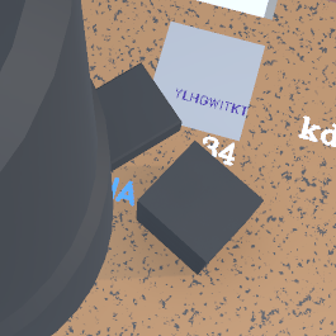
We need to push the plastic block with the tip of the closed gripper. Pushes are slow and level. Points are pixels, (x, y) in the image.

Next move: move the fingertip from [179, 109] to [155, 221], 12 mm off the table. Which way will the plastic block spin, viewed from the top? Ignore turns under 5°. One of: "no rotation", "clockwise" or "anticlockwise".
anticlockwise
